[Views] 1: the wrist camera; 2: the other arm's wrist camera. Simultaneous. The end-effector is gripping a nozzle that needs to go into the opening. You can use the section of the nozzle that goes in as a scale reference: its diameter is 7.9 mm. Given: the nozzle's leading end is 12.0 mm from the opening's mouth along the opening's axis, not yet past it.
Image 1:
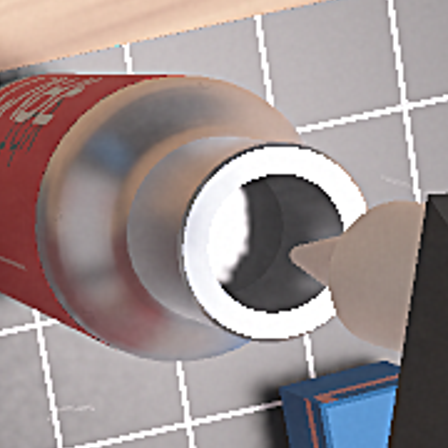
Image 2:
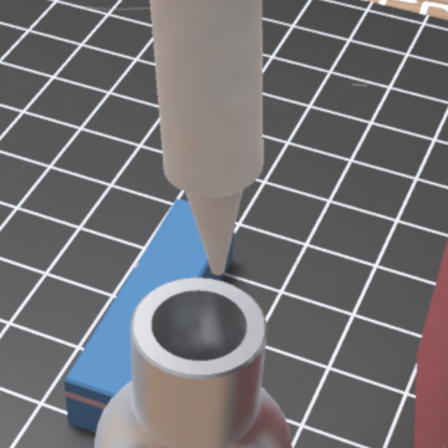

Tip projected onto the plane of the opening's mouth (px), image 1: (250, 242)
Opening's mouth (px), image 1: (276, 243)
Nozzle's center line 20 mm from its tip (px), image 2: (212, 142)
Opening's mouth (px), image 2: (199, 324)
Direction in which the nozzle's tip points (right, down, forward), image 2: [0.07, 0.70, 0.71]

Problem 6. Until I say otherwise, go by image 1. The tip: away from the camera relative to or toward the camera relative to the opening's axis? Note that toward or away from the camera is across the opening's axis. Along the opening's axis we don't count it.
Toward

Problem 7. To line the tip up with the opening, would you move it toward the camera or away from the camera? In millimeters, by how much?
Away, 2.5 mm
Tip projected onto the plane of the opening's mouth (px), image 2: (214, 333)

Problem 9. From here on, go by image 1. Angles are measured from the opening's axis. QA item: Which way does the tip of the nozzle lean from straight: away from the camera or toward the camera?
The tip leans 5° toward the camera.

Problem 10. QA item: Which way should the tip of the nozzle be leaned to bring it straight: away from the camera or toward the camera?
The tip should be leaned 5° away from the camera.
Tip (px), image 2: (217, 270)
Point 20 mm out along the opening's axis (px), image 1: (364, 264)
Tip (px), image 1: (298, 254)
